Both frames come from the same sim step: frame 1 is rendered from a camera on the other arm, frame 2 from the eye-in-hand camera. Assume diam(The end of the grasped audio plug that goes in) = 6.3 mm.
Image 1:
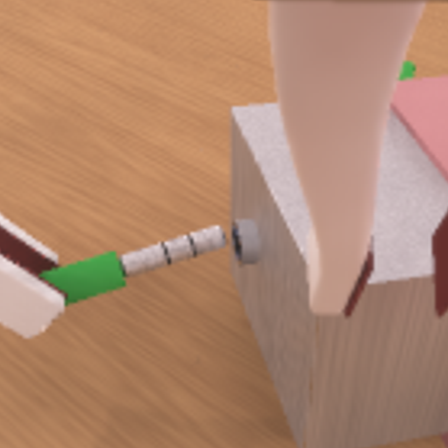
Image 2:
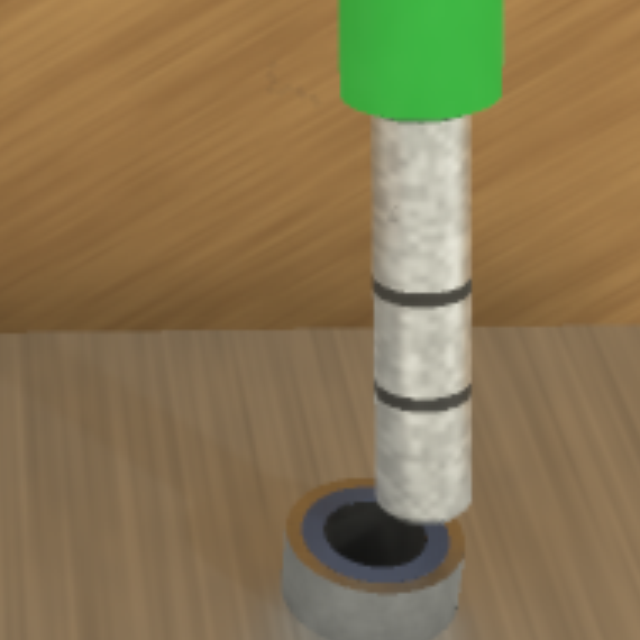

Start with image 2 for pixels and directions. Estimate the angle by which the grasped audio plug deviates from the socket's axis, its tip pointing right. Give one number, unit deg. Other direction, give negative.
6
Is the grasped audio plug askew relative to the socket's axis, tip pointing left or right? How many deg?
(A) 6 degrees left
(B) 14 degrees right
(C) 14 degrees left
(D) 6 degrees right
D
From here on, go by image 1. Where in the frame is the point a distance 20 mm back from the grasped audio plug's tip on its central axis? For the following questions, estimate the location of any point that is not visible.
(155, 257)
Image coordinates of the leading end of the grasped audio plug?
(223, 235)
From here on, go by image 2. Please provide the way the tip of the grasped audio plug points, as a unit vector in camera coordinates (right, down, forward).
[0.07, 0.93, 0.35]
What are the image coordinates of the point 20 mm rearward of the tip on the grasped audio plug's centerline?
(421, 237)
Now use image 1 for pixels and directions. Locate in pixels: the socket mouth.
(237, 243)
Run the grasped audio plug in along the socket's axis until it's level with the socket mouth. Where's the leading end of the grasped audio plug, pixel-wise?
(234, 234)
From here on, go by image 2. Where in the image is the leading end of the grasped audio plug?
(423, 509)
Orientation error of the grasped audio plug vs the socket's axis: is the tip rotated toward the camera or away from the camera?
Toward
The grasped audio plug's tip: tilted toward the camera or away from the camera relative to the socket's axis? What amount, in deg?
8 degrees toward
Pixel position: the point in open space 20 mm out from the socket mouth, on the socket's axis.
(402, 291)
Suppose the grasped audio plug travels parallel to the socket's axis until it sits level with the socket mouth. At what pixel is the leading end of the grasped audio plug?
(419, 544)
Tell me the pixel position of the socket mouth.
(375, 534)
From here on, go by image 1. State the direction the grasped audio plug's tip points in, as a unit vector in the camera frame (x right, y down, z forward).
[0.94, -0.33, 0.12]
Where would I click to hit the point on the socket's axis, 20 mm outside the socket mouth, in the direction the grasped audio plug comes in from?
(165, 252)
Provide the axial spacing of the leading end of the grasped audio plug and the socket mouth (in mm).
3.1
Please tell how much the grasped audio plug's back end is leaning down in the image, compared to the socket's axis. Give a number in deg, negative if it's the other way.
10
